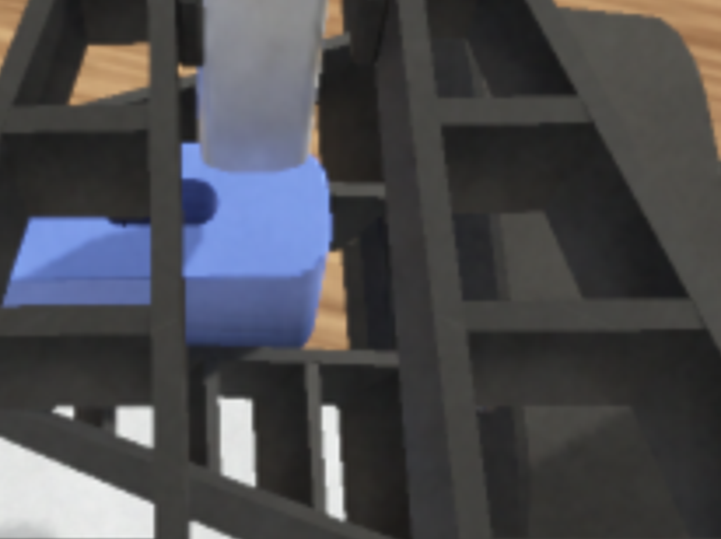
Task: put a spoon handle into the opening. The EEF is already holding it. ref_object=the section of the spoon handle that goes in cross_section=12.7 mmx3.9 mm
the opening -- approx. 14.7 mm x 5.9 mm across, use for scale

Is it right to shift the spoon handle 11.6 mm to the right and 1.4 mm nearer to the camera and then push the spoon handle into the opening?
Not yet. That move goes the wrong way. Shift the spoon handle 11.6 mm to the left and 1.4 mm nearer to the camera. Then slide it straight in.

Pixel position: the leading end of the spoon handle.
(253, 163)

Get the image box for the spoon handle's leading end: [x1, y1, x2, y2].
[221, 153, 286, 173]

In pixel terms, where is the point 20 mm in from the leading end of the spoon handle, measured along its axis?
(256, 102)

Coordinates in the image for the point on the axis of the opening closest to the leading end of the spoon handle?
(156, 176)

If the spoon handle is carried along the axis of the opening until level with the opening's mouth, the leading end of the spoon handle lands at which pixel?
(252, 190)
